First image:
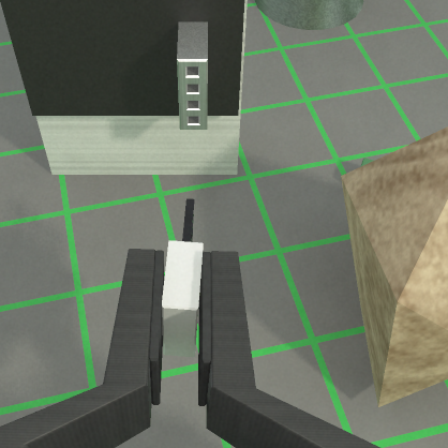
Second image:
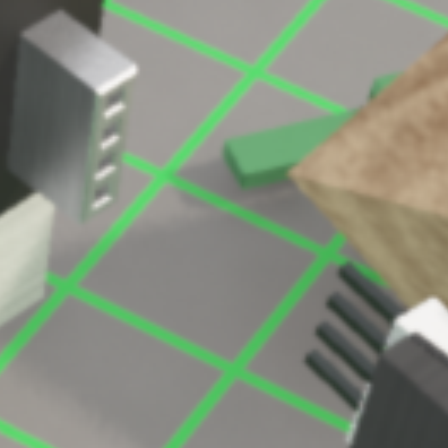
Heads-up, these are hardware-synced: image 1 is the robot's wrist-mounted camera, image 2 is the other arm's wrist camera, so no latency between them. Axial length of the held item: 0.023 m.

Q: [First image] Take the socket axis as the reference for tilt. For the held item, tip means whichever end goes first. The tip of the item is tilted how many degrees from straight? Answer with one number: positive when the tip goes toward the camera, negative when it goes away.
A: +3.8°
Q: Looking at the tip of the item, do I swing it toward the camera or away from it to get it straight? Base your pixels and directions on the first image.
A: Away
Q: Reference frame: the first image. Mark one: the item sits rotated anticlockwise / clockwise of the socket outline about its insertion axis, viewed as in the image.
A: clockwise
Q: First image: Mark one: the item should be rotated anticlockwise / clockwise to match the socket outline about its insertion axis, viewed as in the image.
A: anticlockwise
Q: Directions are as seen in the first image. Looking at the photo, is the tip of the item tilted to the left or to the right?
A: To the right.
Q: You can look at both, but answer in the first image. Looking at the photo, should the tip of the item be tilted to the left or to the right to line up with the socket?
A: To the left.
